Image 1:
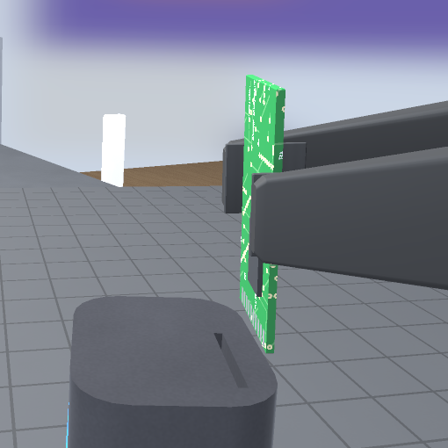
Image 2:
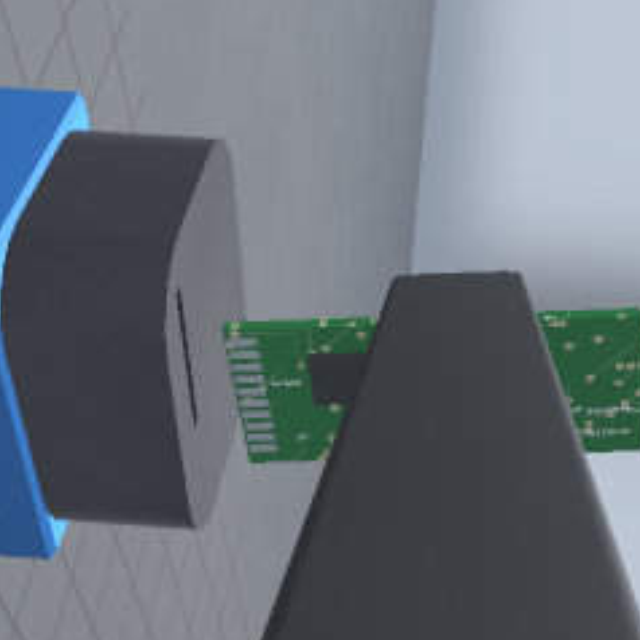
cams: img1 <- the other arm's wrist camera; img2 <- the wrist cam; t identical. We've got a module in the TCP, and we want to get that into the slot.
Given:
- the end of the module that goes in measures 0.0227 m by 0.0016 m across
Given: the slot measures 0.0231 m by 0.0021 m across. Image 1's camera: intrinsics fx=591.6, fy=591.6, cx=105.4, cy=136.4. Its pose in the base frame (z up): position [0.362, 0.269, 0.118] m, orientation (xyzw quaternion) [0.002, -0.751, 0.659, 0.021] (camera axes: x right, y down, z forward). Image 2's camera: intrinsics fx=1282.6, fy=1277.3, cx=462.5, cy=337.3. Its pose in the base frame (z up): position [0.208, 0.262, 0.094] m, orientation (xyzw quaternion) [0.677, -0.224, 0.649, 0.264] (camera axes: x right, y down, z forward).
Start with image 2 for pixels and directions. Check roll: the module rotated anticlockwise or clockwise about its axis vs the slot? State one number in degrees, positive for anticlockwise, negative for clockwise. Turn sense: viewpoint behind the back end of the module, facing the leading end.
-1

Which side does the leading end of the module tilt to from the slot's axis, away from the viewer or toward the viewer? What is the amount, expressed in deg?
1 degree away

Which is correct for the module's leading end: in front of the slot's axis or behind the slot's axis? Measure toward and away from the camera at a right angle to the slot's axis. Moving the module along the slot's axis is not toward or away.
In front

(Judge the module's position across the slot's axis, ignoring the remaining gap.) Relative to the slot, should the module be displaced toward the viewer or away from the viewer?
Away from the viewer

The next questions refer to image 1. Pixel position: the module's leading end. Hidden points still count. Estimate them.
(255,323)

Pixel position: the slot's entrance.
(229,358)

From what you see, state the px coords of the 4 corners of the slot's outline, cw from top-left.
(213,333), (222,333), (248,388), (238,387)

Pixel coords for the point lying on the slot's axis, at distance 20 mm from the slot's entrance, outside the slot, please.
(235,267)

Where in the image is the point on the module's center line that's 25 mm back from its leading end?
(259,212)

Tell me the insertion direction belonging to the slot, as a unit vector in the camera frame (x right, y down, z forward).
[-0.03, 0.99, 0.13]

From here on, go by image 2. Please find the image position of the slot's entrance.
(187,359)

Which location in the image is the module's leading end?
(237,395)

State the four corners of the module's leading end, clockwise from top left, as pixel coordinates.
(223,322), (251,454), (249,463), (221,330)

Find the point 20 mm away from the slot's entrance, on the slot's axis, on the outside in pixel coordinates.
(340,370)

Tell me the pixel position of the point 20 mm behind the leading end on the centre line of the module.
(394,390)

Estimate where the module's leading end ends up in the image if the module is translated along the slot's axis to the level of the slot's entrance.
(178,391)

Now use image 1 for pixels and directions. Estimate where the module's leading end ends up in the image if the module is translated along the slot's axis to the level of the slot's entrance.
(252,356)

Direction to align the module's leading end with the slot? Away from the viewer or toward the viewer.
Toward

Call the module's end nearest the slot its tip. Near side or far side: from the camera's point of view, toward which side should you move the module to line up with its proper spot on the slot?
Near side
